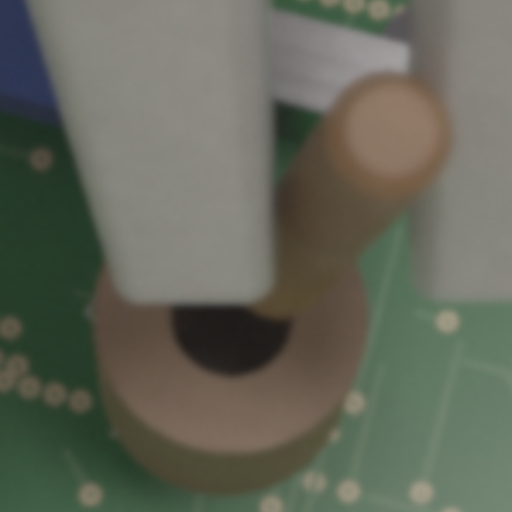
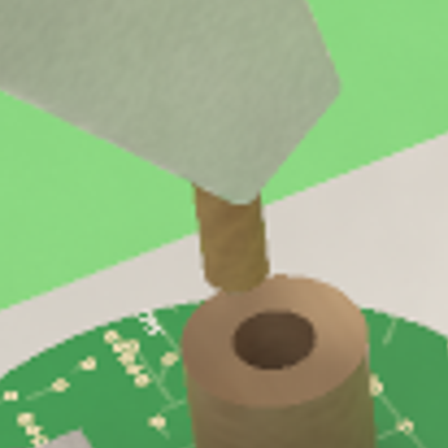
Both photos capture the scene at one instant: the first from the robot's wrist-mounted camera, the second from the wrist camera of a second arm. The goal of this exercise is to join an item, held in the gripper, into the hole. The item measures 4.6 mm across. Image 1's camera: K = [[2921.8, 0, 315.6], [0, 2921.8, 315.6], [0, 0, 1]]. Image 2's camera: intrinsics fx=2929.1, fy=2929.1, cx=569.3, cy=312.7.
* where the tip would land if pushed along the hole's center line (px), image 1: (273, 295)
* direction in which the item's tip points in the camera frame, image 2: [0.03, 0.78, 0.62]
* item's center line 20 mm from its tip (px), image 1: (339, 195)
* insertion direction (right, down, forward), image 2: [0.01, 0.71, 0.70]
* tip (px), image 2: (237, 279)
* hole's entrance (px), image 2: (274, 339)
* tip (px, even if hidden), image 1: (277, 271)
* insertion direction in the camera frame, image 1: [-0.05, 0.20, 0.98]
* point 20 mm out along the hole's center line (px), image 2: (250, 126)
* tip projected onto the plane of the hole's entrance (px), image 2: (244, 333)
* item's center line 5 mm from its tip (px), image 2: (230, 221)
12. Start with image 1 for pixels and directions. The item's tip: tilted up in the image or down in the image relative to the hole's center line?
up
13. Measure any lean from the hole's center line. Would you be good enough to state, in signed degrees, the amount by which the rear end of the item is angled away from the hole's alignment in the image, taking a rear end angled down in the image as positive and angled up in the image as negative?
+4°
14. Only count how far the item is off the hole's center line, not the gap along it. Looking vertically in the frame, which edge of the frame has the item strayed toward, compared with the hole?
The top edge
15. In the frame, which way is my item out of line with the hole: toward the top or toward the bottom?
top
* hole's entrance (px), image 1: (231, 316)
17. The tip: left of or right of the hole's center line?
right
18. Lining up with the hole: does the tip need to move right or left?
left
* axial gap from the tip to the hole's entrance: 5.4 mm
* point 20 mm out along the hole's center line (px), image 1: (243, 220)
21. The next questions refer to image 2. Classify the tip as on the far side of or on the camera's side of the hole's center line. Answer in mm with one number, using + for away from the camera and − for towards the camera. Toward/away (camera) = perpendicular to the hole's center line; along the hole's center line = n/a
0.9
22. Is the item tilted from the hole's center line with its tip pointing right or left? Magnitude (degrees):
0°
